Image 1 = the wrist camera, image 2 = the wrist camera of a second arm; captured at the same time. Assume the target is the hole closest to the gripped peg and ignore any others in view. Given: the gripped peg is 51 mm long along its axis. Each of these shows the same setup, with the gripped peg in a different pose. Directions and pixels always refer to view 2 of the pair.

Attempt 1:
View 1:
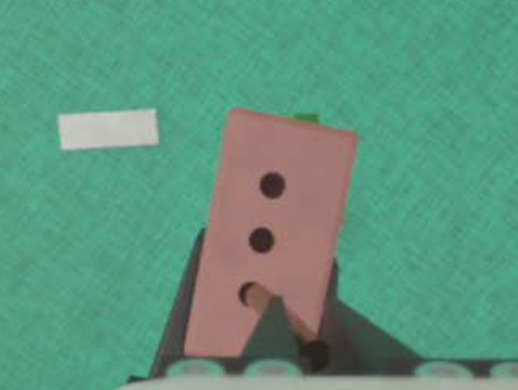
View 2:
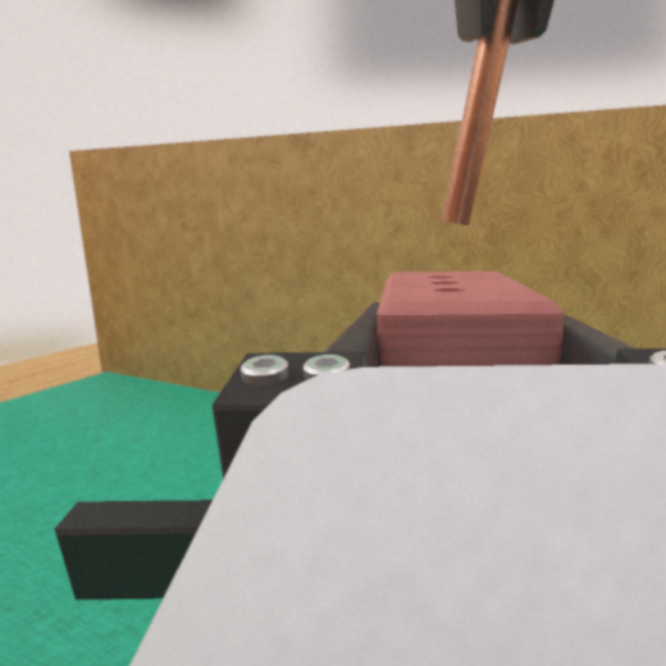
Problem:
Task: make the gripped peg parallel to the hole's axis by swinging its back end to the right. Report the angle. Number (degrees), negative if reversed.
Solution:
-12
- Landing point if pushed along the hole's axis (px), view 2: [454, 289]
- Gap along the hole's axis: 14.5 mm

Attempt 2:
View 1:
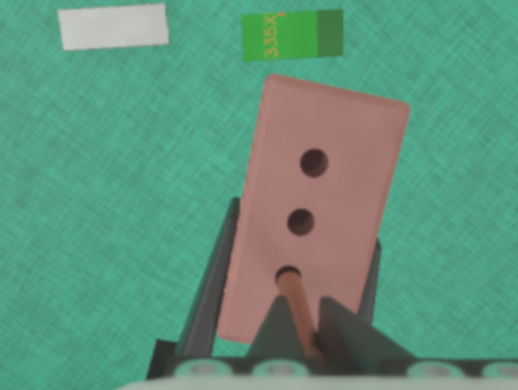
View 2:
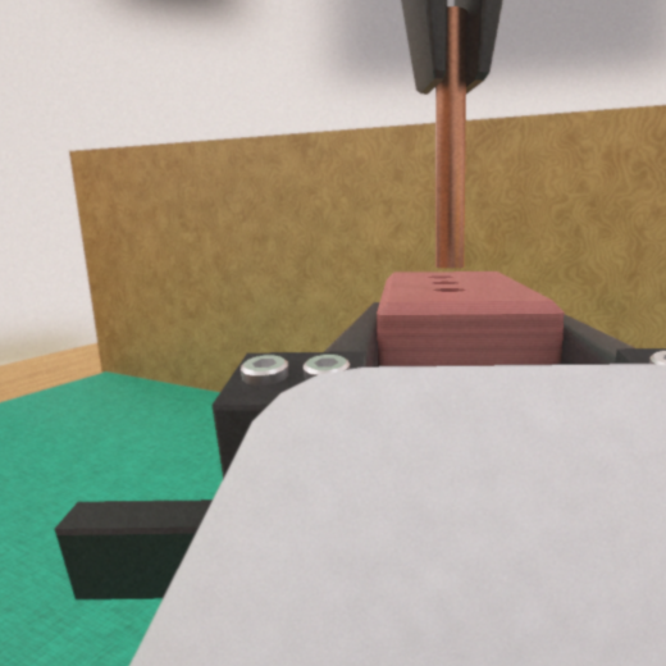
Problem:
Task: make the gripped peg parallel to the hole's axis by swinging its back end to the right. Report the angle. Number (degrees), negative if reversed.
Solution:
0
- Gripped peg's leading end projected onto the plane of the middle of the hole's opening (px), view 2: [449, 290]
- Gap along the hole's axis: 5.0 mm

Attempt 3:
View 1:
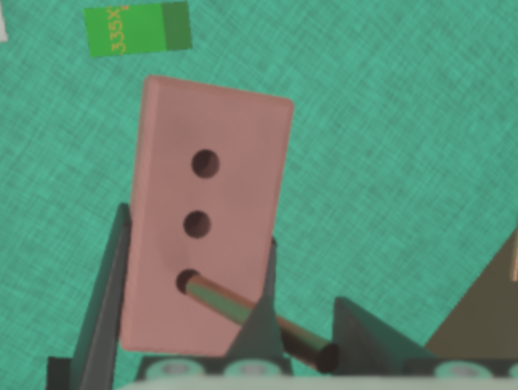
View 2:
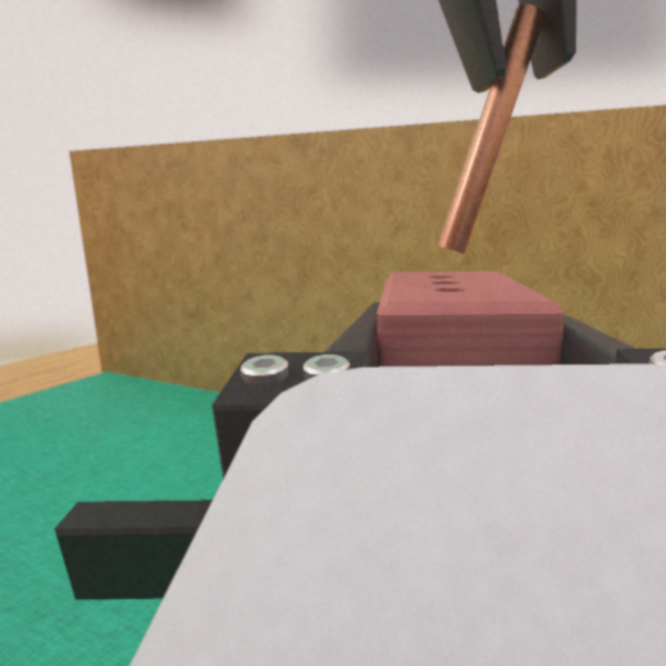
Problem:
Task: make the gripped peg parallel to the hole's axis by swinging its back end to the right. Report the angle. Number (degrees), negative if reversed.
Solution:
-18
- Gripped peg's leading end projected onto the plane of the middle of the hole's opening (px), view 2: [450, 289]
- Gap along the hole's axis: 8.7 mm
